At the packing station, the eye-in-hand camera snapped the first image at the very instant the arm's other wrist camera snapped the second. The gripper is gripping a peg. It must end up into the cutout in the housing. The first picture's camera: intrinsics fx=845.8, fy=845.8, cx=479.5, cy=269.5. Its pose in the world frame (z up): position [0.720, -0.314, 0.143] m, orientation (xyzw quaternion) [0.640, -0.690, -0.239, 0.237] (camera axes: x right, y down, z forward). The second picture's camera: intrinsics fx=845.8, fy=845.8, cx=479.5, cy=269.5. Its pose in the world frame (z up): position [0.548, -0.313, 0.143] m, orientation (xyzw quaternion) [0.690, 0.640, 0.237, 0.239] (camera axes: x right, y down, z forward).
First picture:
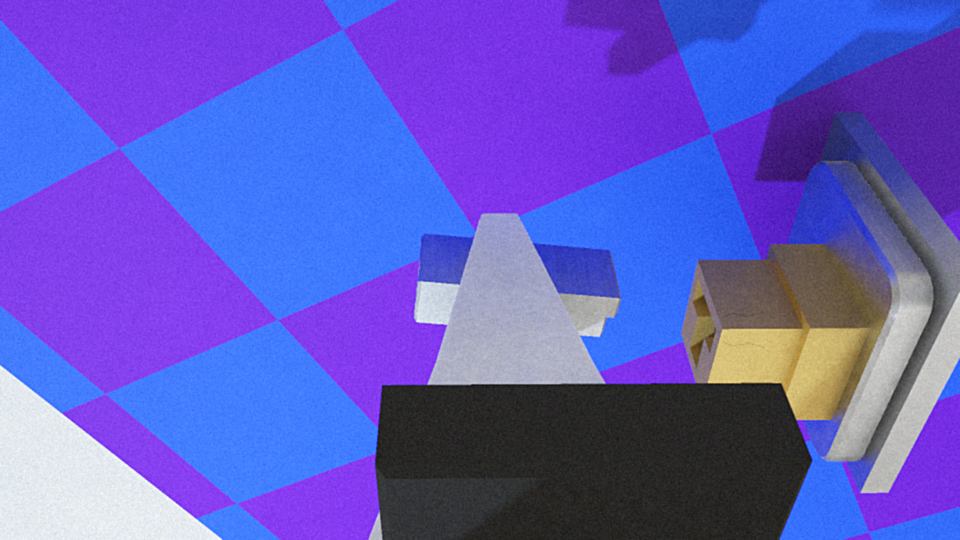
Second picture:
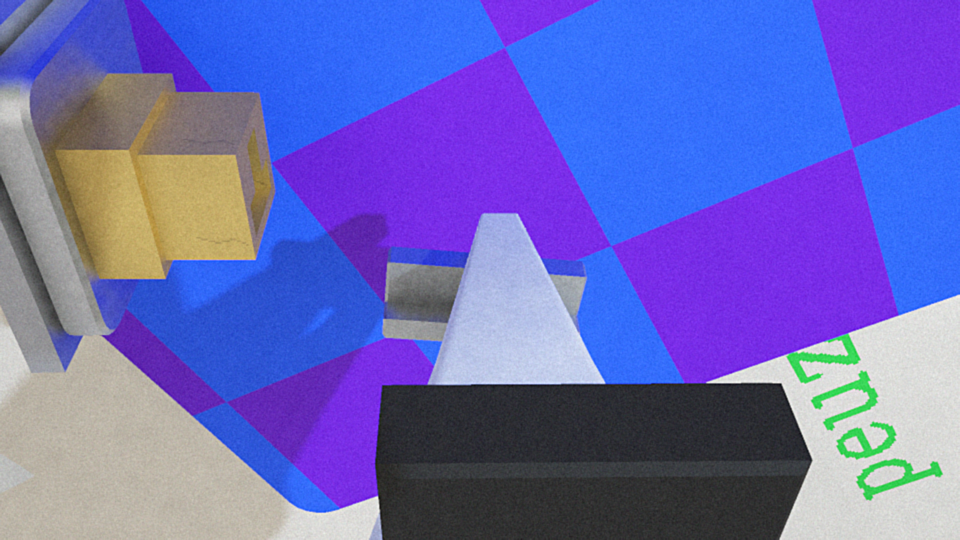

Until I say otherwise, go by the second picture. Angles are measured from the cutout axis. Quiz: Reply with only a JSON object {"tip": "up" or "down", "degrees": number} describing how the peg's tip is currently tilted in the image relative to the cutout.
{"tip": "up", "degrees": 4.6}

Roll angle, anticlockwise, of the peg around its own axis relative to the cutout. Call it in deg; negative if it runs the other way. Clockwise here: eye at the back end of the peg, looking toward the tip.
0.0

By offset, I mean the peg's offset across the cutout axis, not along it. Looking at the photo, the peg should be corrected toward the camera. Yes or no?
Yes

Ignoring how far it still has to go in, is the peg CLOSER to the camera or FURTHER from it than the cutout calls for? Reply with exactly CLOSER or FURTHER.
FURTHER

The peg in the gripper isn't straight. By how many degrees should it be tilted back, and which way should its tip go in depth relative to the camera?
4.0°, tip away from the camera

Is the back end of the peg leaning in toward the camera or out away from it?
away

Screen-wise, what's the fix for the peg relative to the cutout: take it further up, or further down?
Take it further up on the screen.
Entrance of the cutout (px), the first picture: [699, 331]
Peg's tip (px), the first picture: [608, 301]
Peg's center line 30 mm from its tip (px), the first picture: [418, 285]
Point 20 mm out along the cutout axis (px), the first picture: [587, 331]
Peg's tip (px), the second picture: [386, 283]
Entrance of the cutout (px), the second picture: [257, 175]
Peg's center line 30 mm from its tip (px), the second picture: [577, 297]
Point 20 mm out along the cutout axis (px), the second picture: [391, 175]
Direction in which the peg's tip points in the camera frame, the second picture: [-0.99, -0.08, -0.10]
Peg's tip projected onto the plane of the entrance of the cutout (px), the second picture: [261, 284]
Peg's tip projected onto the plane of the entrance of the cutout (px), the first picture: [727, 301]
